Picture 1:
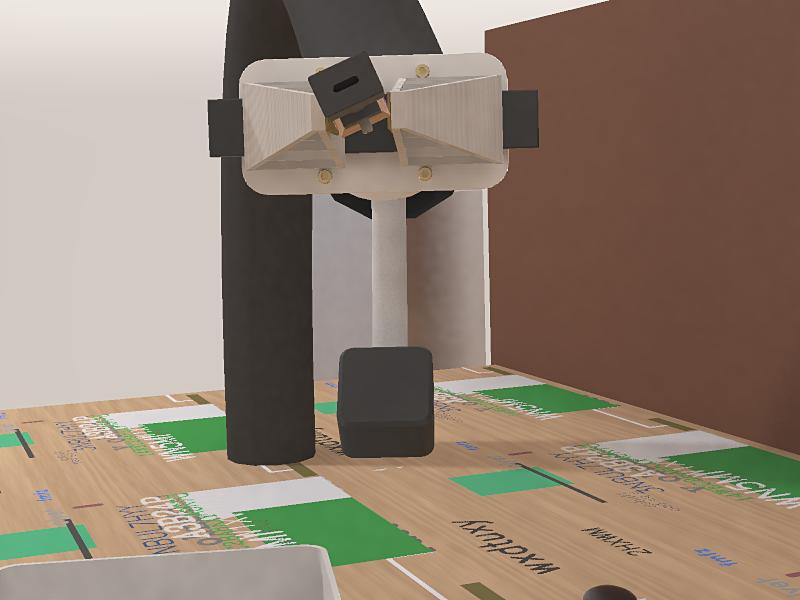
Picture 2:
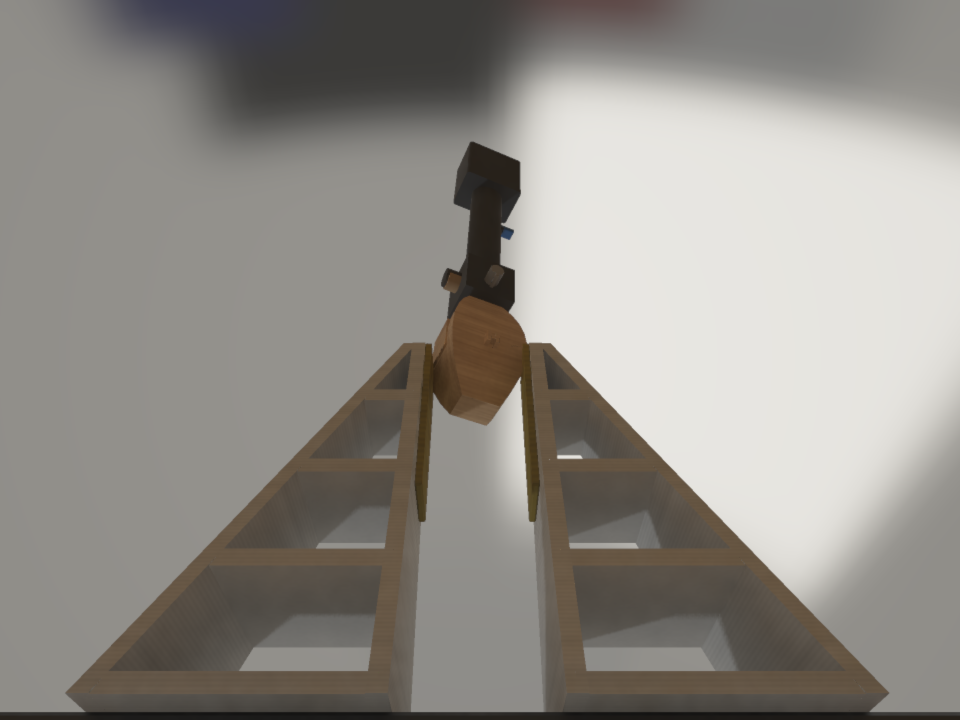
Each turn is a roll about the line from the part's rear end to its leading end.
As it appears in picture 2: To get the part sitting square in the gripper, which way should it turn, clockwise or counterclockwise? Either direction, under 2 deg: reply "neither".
Counterclockwise
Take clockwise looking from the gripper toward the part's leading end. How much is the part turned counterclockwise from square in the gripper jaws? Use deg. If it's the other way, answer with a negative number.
-23
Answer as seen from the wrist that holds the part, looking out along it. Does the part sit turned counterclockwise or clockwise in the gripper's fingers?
Clockwise
